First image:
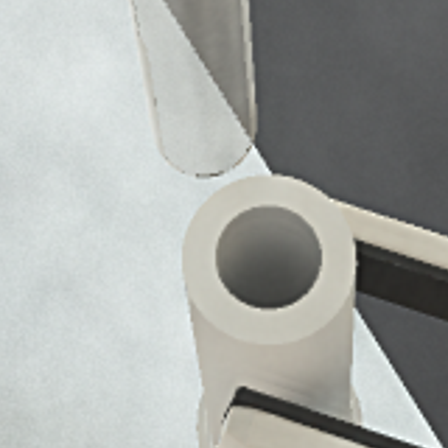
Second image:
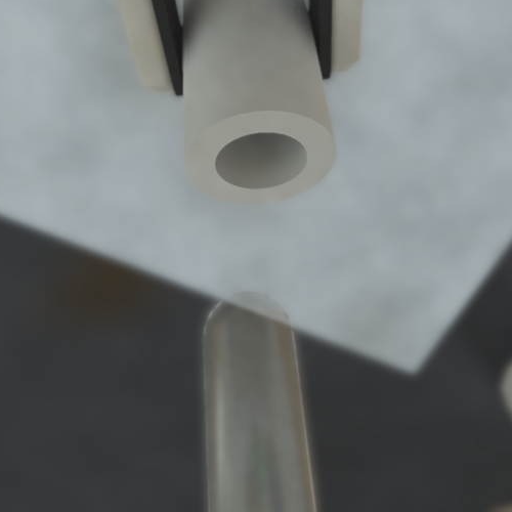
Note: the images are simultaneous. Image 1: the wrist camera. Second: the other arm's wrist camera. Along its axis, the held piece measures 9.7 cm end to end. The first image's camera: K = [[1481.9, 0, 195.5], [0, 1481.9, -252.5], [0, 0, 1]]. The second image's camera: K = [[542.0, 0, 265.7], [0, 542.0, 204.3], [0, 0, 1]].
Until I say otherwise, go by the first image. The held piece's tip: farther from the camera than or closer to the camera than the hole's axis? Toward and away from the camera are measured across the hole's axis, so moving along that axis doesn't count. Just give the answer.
Farther
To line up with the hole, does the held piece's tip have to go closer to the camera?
Yes
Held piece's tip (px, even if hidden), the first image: [206, 147]
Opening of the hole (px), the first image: [268, 256]
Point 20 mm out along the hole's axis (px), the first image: [261, 151]
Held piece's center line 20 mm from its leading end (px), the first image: [191, 23]
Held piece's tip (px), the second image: [245, 295]
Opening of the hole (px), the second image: [261, 162]
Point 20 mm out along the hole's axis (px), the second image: [283, 356]
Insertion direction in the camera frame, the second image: [-0.10, -0.84, 0.53]
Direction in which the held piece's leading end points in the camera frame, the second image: [-0.10, -0.84, 0.53]
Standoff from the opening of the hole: 11.8 mm
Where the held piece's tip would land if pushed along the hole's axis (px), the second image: [237, 197]
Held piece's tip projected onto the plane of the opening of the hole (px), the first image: [214, 207]
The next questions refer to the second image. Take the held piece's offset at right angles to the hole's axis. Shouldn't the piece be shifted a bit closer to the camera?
Yes
